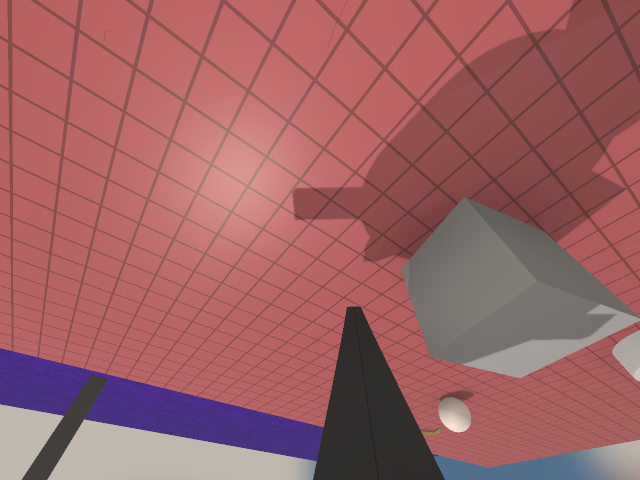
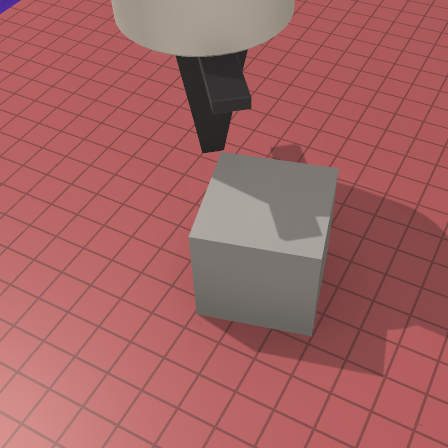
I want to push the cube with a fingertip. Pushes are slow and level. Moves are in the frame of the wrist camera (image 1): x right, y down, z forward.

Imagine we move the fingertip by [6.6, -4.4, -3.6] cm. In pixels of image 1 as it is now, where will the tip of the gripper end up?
[542, 220]

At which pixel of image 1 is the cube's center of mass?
[492, 288]

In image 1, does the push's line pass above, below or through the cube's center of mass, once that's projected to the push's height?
Above it

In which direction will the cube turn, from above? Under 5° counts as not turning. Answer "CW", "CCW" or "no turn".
CW

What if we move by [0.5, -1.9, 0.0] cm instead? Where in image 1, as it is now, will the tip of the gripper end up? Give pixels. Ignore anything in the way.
[363, 275]

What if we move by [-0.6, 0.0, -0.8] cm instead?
[342, 316]

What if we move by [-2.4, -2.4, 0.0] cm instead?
[306, 265]

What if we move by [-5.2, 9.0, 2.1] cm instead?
[260, 453]
